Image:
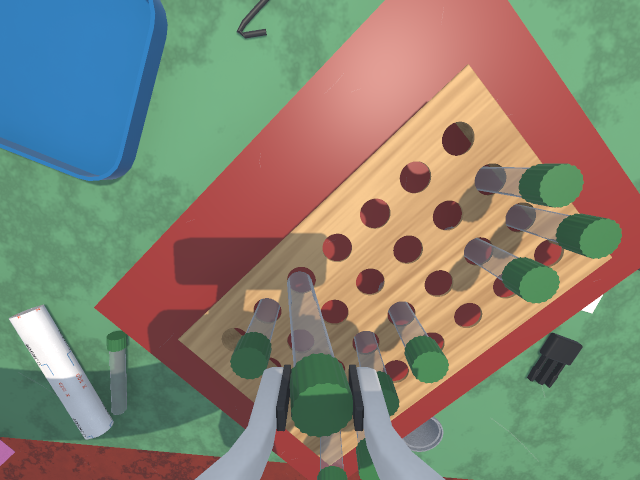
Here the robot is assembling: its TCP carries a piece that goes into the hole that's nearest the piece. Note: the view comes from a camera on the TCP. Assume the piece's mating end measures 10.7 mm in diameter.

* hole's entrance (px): (301, 280)
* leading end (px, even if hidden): (299, 282)
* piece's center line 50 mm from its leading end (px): (312, 351)
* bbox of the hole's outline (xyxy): [287, 266, 315, 293]
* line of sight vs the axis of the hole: 22°
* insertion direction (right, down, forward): [0.00, -0.25, 0.97]
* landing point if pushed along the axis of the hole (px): (300, 273)
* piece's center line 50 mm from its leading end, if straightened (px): (287, 353)

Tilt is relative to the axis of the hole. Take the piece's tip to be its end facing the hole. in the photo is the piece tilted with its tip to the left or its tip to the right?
left

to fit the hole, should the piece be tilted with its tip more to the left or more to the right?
right

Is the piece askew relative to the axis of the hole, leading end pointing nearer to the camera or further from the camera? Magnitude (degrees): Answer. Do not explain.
further, 2°

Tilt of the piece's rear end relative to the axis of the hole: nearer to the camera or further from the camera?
nearer

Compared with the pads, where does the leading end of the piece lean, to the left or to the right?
left

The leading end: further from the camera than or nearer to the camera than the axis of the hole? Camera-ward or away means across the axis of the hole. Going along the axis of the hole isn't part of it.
nearer

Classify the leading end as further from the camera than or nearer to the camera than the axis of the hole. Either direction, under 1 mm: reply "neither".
nearer
